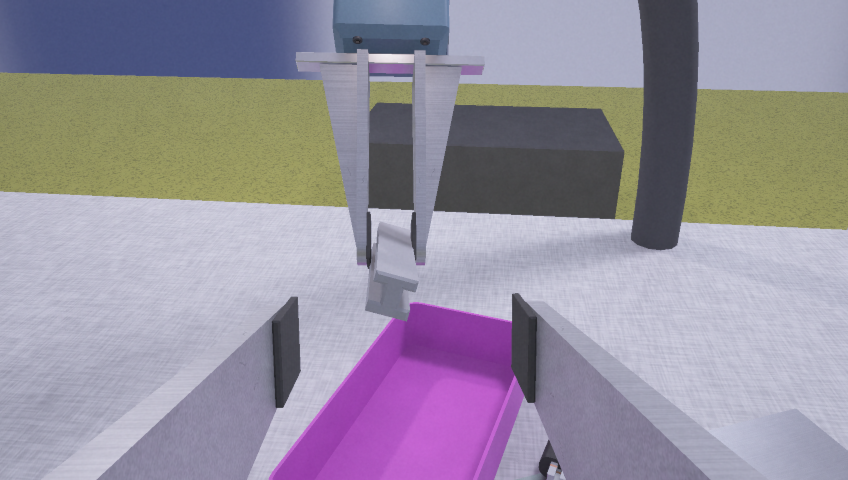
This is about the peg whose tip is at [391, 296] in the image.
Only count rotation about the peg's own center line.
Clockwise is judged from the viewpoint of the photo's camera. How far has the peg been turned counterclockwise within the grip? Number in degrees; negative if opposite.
-16
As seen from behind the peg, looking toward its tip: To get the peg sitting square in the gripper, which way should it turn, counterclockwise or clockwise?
Clockwise
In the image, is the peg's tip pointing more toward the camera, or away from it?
Toward
